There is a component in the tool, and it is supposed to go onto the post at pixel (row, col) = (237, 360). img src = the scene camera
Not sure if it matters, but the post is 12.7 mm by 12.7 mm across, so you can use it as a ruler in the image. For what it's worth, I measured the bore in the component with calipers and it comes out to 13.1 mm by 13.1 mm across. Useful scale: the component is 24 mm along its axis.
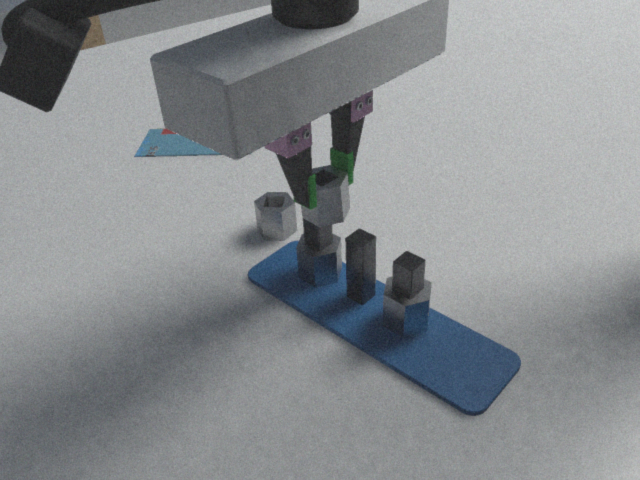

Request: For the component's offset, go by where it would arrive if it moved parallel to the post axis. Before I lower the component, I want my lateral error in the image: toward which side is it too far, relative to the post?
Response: The left.
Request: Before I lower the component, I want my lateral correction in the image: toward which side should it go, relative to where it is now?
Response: The right.
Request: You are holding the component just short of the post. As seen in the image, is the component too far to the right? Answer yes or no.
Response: No
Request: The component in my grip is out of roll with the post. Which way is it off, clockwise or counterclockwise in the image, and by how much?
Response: Clockwise, by 5°.
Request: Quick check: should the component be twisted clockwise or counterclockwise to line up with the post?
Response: counterclockwise
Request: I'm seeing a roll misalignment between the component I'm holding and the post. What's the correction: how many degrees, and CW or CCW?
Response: 5° CCW
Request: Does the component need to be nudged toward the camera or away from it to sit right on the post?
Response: Toward it
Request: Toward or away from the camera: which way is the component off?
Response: Away from the camera
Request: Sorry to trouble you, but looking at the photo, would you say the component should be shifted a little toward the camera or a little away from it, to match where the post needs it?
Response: toward
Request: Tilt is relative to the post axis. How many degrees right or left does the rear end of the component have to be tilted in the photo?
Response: 3° right.
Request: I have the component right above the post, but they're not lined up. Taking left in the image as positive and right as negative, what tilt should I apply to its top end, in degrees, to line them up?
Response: -3°
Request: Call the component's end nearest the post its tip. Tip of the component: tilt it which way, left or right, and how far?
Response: 3° to the left
